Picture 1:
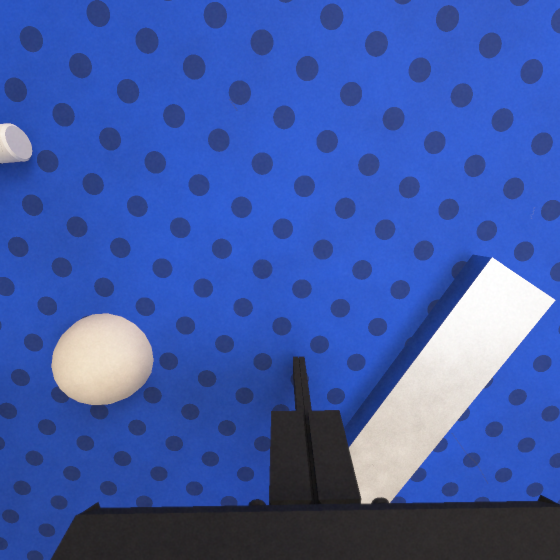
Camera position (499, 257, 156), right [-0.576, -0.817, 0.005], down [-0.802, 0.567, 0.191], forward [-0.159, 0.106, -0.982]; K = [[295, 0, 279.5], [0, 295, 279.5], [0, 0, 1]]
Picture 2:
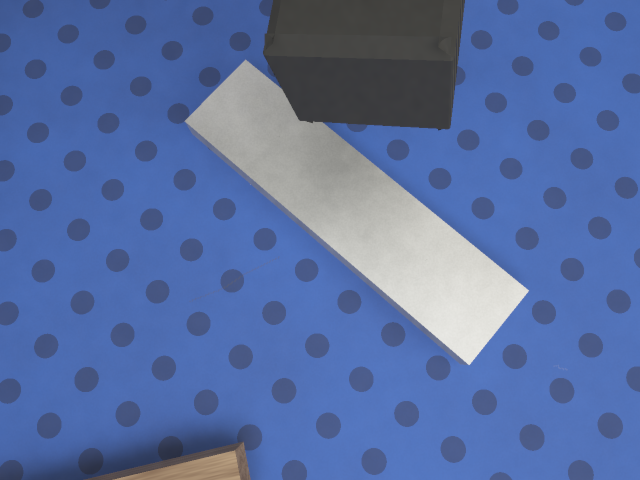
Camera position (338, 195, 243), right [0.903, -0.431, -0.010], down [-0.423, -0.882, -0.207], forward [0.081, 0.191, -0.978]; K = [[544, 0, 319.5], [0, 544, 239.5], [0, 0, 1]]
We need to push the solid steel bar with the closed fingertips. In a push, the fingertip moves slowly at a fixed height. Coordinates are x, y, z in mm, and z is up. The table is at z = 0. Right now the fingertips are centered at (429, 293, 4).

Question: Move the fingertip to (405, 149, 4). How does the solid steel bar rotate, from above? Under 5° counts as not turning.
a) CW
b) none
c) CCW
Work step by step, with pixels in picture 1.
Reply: The push goes from (298, 365) to (554, 251).
In picture 1, it goes mostly right.
The center of mass is at (418, 398). Projected to the push's height, it's at (415, 395).
The push's line passes above the center of mass.
Pushing right, above the center of mass, turns it clockwise.
Answer: a

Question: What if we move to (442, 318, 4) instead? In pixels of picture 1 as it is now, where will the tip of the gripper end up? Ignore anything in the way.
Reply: (248, 373)

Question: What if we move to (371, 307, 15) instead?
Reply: (338, 467)
